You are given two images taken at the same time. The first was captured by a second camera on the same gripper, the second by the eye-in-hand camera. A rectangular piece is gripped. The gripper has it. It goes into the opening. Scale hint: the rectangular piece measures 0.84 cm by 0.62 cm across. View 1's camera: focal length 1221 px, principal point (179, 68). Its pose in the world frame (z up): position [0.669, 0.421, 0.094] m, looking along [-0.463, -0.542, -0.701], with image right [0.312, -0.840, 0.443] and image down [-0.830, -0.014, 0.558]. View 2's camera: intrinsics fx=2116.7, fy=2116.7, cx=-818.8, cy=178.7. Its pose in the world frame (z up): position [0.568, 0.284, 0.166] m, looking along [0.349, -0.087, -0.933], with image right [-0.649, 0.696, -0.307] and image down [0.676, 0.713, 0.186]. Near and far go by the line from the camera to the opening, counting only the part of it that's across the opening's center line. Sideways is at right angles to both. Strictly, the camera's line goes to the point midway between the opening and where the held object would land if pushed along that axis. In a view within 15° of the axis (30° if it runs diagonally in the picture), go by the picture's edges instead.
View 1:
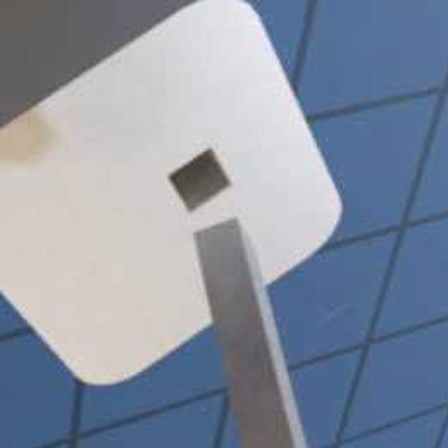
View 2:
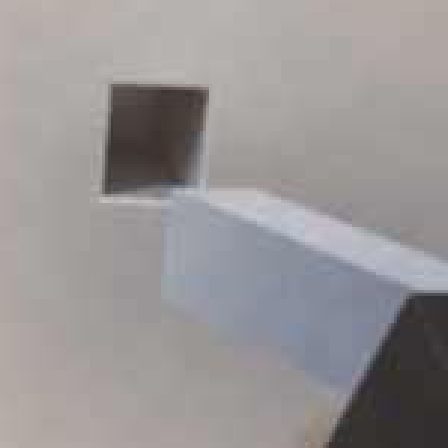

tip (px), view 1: (224, 240)
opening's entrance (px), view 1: (200, 181)
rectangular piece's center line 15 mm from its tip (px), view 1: (247, 337)
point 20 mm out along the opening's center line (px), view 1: (268, 274)
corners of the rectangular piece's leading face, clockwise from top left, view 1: (192, 232), (236, 216), (255, 249), (212, 264)
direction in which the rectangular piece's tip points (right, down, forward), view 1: [-0.17, -0.71, 0.68]
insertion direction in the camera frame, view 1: [-0.44, -0.56, 0.70]
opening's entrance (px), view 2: (154, 143)
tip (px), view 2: (207, 243)
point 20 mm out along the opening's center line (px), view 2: (188, 190)
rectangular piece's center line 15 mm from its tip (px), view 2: (313, 291)
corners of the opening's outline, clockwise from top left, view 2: (111, 83), (210, 88), (198, 204), (100, 197)
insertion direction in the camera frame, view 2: [0.31, -0.19, 0.93]
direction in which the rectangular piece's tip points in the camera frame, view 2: [0.00, -0.19, 0.98]
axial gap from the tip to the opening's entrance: 15.0 mm
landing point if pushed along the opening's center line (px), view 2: (181, 204)
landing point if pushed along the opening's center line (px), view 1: (174, 171)
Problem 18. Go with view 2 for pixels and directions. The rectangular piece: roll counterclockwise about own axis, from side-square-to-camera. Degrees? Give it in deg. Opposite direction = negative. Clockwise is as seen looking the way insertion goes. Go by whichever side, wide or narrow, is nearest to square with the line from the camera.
23.3
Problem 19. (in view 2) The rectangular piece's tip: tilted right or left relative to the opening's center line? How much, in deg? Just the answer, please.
left, 18.1 degrees
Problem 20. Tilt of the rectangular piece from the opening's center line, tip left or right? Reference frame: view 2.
left
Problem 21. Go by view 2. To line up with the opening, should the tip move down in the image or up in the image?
up
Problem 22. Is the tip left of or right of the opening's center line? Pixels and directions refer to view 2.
right
